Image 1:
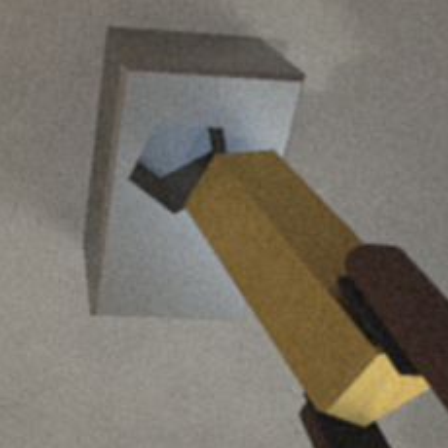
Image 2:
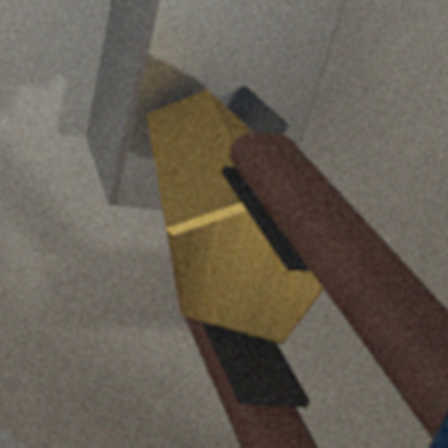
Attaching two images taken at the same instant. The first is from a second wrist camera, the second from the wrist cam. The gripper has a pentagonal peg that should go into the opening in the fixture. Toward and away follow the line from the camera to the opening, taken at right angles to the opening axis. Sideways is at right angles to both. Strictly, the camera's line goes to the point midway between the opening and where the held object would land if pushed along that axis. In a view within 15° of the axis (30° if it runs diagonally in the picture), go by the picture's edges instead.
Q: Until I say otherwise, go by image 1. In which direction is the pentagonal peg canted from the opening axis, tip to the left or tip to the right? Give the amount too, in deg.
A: 7° left

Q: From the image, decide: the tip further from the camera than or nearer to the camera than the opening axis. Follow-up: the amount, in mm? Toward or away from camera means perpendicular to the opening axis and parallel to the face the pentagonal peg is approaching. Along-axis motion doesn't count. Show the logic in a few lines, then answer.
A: Image 1: tip at (231, 185), opening at (182, 167)
Image 2: tip at (197, 139), opening at (231, 134)
Let g be the gap along the axis, d the offset away from image 1's camera, and s the offset to the right in image 1
s ≈ 11.2 mm
In image 1 it looks 11.2 mm out along the axis: 0.54 g + 0.84 d - 0.05 s = 11.2
In image 2 it looks -3.9 mm out along the axis: 0.64 g - 0.76 d - 0.13 s = -3.9
Solving: g = 7.3 mm, d = 9.3 mm
So: 9.3 mm further

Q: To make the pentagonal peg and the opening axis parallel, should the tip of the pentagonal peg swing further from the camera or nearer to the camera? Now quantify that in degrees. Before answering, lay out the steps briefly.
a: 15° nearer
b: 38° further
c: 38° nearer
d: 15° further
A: If it were straight, the pentagonal peg would be seen about 36° from end-on
It's seen about 51° from end-on
Its rear end leans 51 - 36 = 15° further from the camera, so its tip points nearer to the camera
So: d

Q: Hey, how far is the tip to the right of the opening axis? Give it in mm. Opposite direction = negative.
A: 11.2

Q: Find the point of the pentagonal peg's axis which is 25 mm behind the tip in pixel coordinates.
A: (276, 241)

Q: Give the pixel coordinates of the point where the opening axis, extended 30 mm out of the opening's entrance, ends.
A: (207, 220)

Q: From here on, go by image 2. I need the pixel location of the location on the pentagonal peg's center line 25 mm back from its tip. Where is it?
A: (210, 176)

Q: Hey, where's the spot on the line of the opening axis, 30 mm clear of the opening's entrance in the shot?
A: (277, 195)

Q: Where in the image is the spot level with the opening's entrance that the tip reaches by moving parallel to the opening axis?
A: (189, 126)

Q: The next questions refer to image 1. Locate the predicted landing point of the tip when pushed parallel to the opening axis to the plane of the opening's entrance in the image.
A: (224, 173)
